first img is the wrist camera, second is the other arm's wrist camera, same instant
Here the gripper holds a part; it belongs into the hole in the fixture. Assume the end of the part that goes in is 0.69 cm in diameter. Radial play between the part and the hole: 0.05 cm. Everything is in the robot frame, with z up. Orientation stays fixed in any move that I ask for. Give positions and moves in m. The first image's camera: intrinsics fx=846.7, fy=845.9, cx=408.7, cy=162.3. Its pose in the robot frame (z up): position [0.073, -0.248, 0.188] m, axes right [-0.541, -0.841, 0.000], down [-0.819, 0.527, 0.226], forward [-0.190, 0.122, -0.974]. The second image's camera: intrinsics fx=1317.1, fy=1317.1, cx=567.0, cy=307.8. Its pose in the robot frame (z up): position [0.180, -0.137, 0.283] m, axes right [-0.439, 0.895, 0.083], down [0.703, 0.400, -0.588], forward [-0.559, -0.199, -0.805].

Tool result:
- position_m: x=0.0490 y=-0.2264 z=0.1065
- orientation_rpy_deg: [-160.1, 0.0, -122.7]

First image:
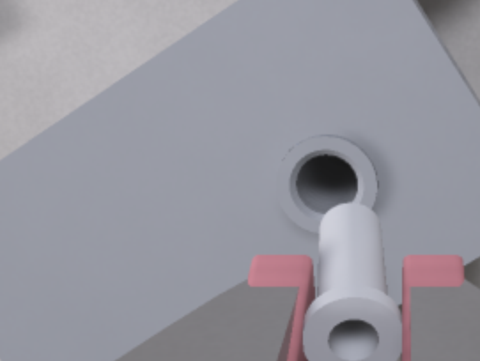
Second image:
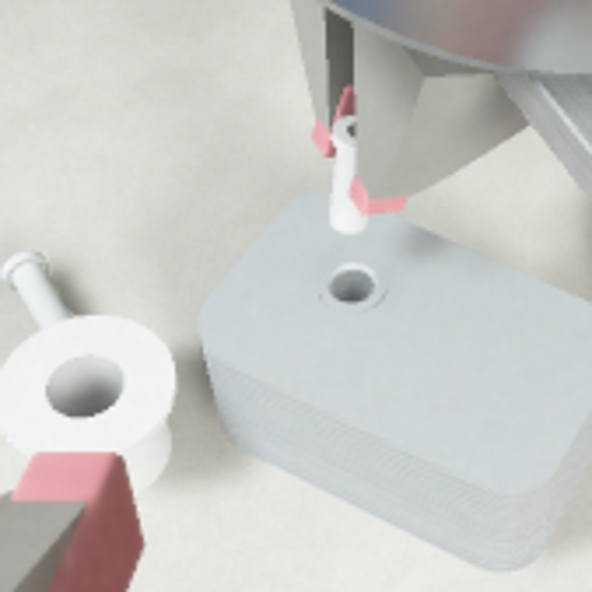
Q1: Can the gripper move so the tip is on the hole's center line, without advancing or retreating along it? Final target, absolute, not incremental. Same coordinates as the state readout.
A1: x=0.0525 y=-0.2240 z=0.1065
